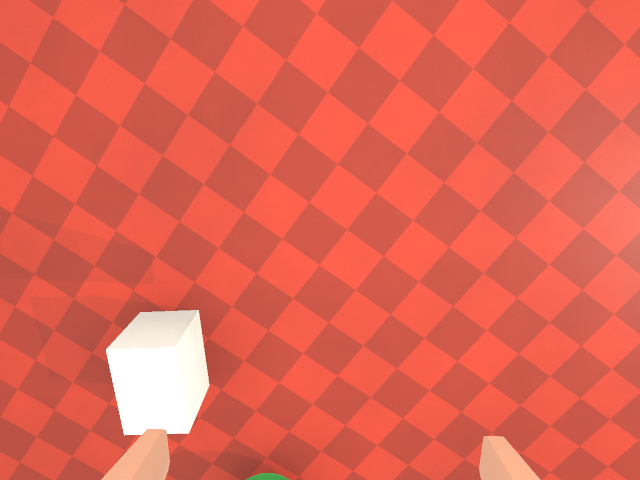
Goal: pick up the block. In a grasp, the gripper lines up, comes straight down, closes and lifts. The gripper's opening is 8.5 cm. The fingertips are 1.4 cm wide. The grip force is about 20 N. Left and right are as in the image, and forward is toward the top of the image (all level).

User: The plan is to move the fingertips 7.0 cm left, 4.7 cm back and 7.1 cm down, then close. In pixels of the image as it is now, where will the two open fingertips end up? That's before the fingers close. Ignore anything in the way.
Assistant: (79, 415) and (264, 419)

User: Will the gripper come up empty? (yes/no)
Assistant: no

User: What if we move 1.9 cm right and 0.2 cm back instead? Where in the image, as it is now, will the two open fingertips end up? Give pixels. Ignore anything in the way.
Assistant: (238, 452) and (551, 459)
